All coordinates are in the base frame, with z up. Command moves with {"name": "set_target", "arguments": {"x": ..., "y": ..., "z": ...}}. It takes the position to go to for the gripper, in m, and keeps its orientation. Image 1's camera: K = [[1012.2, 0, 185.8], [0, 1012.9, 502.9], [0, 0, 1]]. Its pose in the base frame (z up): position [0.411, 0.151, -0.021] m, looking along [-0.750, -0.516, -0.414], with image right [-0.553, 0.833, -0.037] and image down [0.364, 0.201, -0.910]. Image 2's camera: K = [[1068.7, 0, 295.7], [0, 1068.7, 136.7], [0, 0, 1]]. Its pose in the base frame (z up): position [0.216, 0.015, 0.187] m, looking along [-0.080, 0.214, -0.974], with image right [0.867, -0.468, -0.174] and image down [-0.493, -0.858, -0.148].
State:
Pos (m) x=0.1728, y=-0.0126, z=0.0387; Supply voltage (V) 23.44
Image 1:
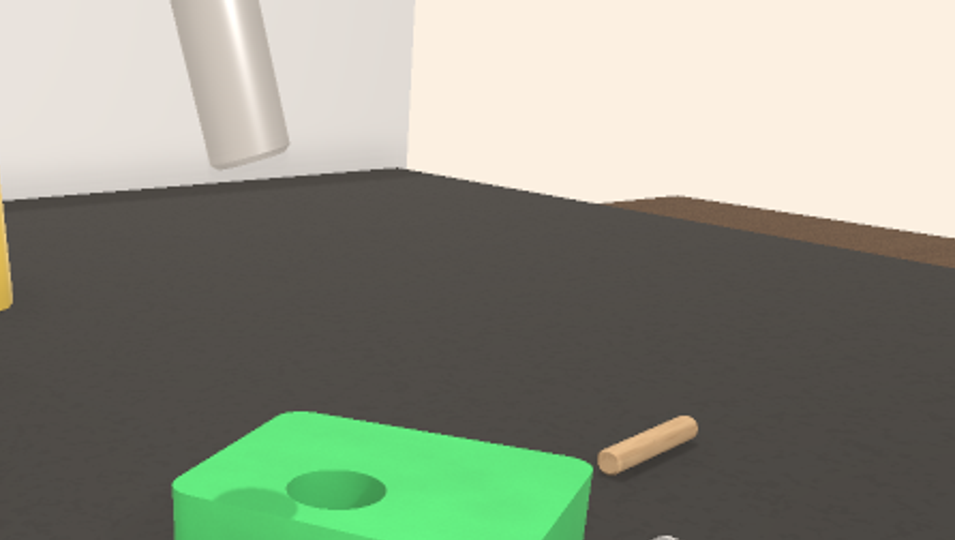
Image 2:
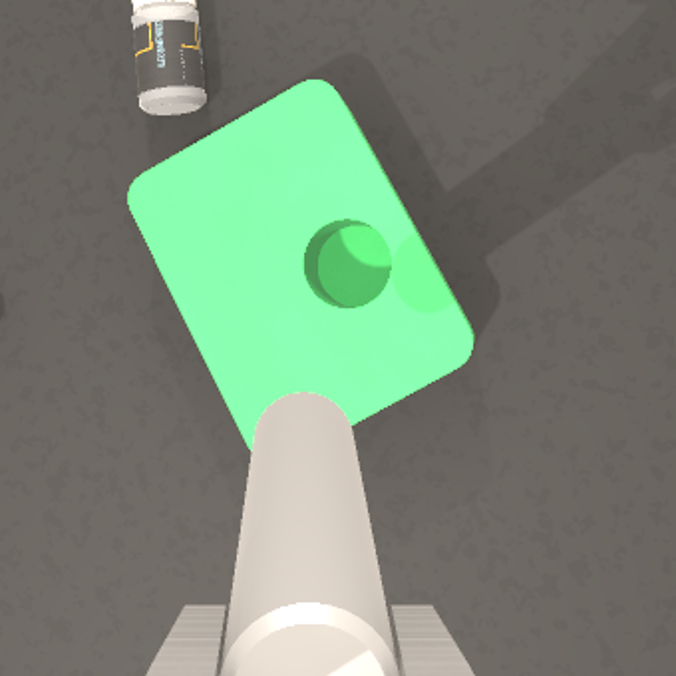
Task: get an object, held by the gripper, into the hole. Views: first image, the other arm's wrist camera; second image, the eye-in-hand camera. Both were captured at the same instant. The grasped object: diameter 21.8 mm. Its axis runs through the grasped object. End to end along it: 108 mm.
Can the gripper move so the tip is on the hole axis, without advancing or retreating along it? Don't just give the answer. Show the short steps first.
Now at x=0.1728, y=-0.0126, z=0.0387
Move by x=0.0191, y=0.0363, z=0.0000
x: 0.1728 + 0.0191 = 0.1919
y: -0.0126 + 0.0363 = 0.0237
z: 0.0387 + 0.0000 = 0.0387
Answer: {"name": "set_target", "arguments": {"x": 0.1919, "y": 0.0237, "z": 0.0387}}
